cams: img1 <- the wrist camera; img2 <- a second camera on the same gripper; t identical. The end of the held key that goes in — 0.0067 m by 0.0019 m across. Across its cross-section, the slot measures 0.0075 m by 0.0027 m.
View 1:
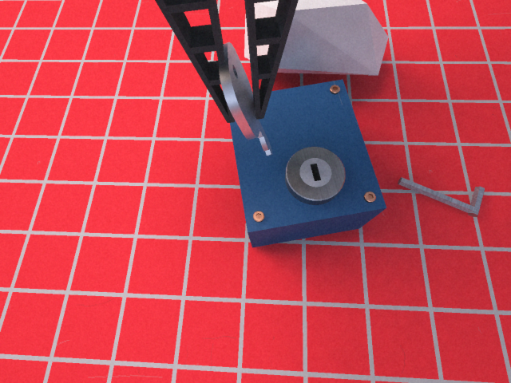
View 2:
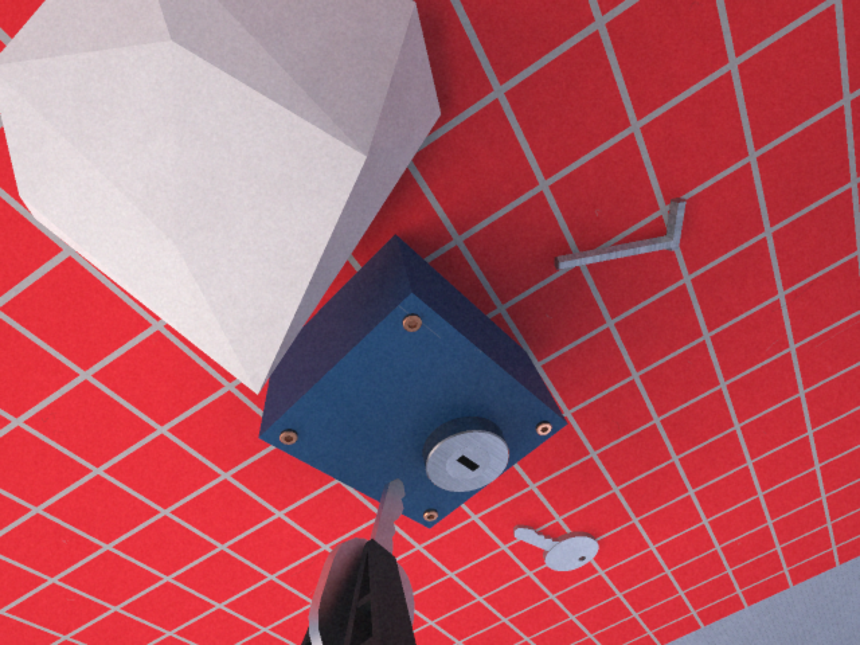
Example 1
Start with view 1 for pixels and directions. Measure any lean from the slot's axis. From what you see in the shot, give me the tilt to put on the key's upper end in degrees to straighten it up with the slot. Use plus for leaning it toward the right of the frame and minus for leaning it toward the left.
18°
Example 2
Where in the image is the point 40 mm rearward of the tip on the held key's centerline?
[233, 79]
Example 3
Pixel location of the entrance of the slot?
[315, 172]
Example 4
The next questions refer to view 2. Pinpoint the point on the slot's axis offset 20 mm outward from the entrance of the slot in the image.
[486, 524]
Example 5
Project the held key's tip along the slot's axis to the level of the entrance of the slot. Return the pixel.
[397, 479]
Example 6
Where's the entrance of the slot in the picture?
[468, 463]
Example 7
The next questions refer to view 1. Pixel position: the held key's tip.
[270, 153]
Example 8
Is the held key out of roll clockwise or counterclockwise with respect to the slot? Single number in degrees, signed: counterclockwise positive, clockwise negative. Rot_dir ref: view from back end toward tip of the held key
-3
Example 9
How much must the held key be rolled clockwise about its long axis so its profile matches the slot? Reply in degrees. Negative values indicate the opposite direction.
-3
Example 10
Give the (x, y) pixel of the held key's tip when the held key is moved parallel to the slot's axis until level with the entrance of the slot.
[270, 153]
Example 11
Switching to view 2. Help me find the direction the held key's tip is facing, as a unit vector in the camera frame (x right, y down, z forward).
[0.15, -0.55, 0.82]
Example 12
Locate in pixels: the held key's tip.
[397, 481]
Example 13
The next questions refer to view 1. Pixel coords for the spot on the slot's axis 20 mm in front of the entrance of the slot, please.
[324, 148]
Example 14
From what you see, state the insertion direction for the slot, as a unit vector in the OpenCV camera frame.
[0.04, 0.34, 0.94]
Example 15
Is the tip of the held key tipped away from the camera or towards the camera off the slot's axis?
Towards
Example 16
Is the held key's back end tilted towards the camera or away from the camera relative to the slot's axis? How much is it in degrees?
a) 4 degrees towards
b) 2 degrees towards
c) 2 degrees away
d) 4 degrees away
d
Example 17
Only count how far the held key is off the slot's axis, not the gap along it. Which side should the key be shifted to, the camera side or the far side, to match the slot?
The camera side, 5 mm.
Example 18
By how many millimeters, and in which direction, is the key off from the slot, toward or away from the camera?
5 mm away from the camera
